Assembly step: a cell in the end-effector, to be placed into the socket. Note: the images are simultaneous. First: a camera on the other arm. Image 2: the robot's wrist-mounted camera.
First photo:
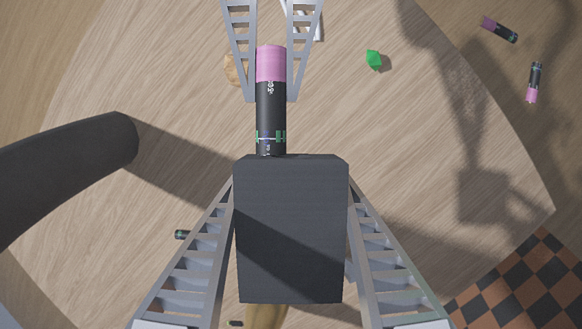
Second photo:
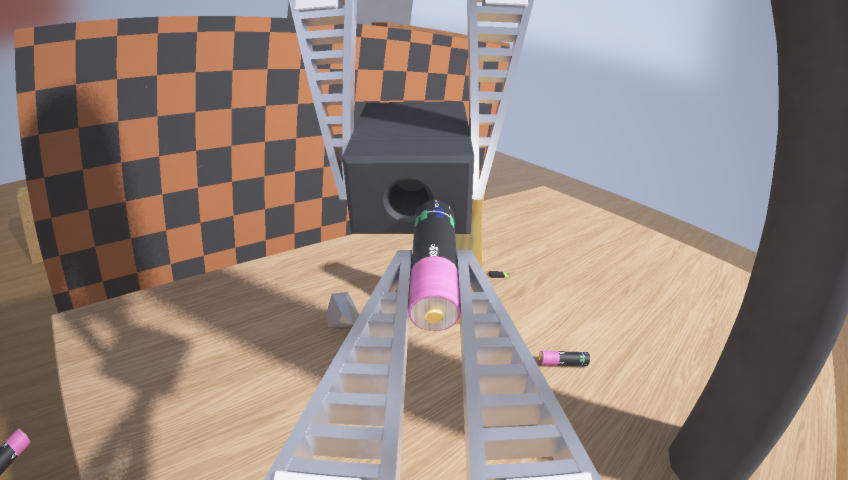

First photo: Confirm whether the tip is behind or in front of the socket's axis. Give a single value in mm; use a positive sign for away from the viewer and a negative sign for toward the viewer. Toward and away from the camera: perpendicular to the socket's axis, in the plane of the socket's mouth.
7.1
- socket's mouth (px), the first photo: [291, 156]
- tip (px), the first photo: [271, 154]
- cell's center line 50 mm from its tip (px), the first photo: [271, 48]
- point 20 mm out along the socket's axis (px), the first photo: [291, 110]
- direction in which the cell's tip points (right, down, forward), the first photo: [0.00, 0.99, 0.10]
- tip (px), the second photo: [434, 217]
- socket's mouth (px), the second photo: [408, 200]
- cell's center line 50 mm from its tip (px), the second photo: [434, 314]
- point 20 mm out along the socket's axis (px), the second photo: [405, 232]
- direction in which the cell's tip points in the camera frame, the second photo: [0.02, -0.56, 0.83]
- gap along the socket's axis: 0.2 mm
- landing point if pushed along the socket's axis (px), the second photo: [434, 216]
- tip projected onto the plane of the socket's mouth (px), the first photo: [271, 154]
